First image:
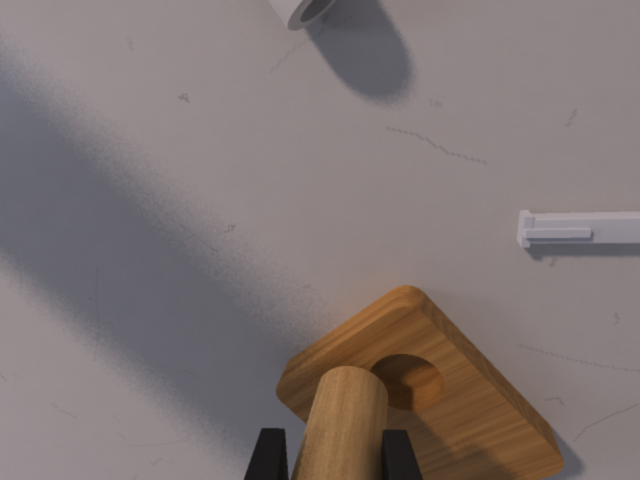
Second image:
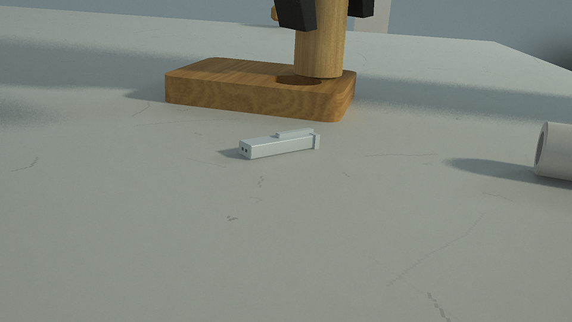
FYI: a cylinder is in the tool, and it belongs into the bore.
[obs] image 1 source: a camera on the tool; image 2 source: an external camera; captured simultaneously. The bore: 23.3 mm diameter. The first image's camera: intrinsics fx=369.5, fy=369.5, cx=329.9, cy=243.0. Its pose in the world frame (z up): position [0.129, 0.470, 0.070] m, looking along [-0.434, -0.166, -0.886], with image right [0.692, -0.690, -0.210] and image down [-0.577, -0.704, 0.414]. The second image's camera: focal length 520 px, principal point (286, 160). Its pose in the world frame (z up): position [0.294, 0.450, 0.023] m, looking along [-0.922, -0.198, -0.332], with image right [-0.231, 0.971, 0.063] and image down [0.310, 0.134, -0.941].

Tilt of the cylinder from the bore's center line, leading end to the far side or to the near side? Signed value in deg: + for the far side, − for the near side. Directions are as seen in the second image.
1

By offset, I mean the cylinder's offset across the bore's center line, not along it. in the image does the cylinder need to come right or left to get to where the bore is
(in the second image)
left

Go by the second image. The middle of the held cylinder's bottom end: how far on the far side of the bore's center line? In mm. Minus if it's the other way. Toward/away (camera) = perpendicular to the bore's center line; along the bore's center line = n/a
14.6
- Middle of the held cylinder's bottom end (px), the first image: (352, 393)
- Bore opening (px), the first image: (405, 383)
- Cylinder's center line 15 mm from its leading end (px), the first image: (345, 433)
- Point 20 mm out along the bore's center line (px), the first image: (403, 440)
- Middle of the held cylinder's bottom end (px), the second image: (317, 72)
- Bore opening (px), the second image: (295, 80)
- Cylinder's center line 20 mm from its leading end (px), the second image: (320, 29)
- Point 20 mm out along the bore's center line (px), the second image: (298, 33)
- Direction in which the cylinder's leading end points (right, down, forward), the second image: [-0.05, 0.94, 0.35]
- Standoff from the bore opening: 1.4 mm
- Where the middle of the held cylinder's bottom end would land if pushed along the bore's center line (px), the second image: (317, 76)
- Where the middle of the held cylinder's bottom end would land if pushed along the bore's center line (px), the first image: (353, 390)

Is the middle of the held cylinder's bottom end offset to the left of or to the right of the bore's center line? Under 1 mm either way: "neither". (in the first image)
Left

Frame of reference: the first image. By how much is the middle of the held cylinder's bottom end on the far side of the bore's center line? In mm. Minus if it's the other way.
7.0

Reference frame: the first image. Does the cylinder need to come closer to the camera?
Yes.
